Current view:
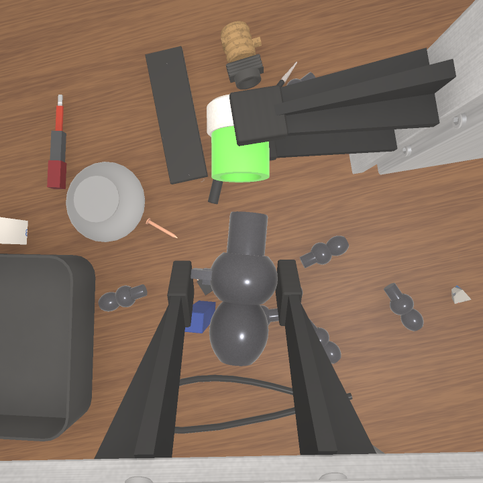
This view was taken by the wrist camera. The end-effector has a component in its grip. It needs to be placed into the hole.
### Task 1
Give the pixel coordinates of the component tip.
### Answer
(249,213)
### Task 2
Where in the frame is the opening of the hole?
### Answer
(240,177)
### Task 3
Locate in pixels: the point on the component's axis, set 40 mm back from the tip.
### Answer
(238,337)
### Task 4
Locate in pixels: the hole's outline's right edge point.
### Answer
(261,177)
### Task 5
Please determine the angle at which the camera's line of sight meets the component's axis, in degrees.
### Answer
85°
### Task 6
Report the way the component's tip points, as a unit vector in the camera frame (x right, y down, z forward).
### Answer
[0.09, -1.00, 0.02]
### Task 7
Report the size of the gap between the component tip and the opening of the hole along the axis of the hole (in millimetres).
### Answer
12.5 mm
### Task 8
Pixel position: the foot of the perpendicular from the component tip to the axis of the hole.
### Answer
(240,214)
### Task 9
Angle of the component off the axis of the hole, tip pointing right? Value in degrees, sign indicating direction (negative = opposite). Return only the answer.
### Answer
6
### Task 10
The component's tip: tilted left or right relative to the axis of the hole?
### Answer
right
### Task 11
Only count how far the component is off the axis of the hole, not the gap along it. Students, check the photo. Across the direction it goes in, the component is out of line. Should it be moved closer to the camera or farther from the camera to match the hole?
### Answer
Farther
